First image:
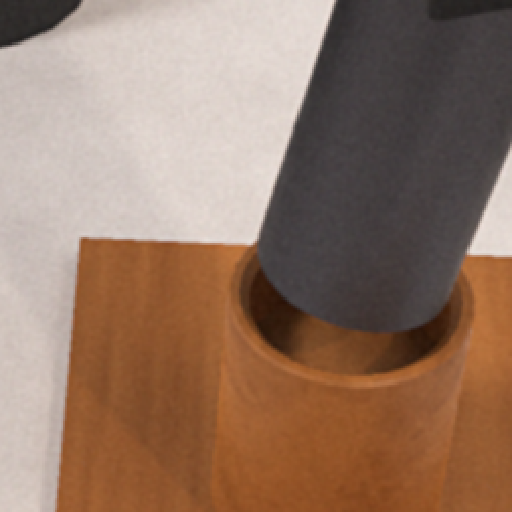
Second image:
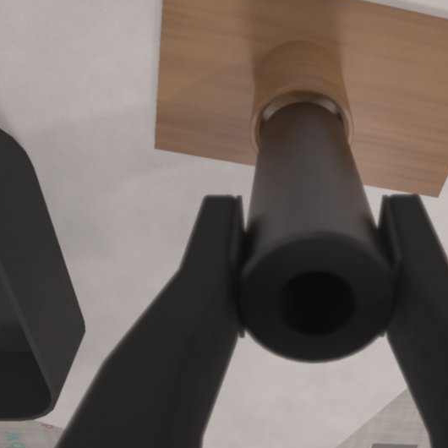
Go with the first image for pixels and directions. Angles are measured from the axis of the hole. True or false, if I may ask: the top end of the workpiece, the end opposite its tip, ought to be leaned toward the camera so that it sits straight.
True
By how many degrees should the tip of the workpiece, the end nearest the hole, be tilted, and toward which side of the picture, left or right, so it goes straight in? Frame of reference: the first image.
10° to the right
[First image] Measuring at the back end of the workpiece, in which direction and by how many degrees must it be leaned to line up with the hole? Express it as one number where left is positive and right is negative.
+10°
